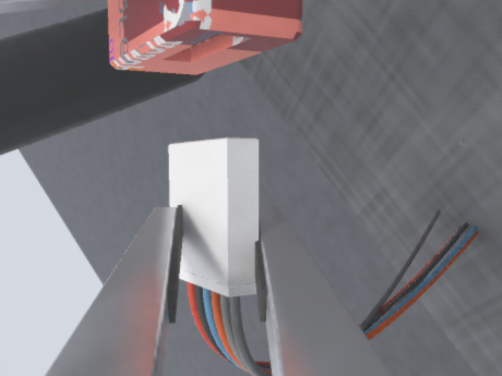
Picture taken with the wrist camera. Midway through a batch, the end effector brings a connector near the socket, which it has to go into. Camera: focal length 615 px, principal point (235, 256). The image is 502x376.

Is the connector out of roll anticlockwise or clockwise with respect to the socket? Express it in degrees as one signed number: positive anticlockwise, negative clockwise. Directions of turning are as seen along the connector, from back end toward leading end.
-1
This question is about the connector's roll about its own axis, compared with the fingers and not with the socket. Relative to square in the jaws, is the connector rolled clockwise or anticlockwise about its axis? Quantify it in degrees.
26° clockwise
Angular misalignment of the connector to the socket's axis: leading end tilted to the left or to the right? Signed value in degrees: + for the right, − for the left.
0
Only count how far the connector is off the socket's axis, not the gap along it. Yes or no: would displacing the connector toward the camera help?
No
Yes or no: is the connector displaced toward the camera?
Yes
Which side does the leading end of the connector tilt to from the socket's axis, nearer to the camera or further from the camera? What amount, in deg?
0°
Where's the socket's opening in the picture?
(202, 50)
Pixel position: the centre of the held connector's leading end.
(209, 141)
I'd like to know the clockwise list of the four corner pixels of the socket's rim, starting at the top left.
(161, 59), (217, 34), (251, 38), (191, 62)
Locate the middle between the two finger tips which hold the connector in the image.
(216, 218)
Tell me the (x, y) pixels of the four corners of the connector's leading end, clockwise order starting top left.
(168, 144), (226, 137), (258, 138), (196, 144)
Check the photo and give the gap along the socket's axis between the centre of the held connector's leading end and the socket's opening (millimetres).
18.5
